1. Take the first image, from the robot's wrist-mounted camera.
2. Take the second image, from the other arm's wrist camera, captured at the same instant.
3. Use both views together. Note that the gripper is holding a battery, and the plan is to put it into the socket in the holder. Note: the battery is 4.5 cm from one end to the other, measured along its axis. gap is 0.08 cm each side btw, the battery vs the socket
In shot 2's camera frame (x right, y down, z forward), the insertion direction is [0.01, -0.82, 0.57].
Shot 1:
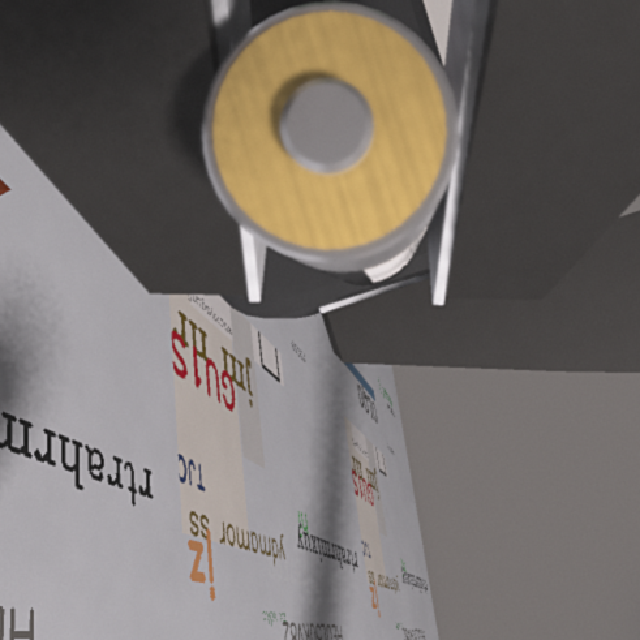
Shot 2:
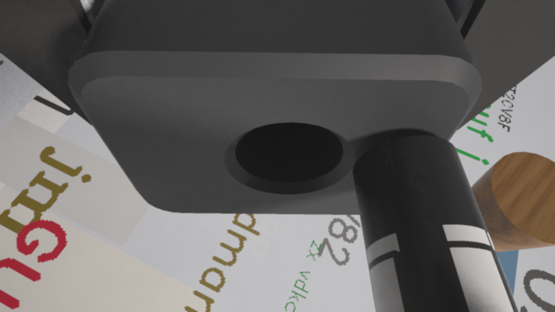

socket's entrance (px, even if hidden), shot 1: [311, 121]
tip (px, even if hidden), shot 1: [364, 231]
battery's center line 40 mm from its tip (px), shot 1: [335, 150]
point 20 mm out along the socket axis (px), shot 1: [281, 51]
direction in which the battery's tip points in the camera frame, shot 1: [0.04, -0.06, 1.00]
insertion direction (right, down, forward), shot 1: [0.05, -0.04, 1.00]
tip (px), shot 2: [402, 162]
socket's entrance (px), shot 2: [289, 164]
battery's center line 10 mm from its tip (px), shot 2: [427, 256]
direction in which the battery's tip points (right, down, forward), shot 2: [-0.02, -0.82, 0.57]
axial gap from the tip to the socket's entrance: 0.8 mm
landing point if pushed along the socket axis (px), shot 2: [400, 156]
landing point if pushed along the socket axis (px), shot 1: [365, 232]
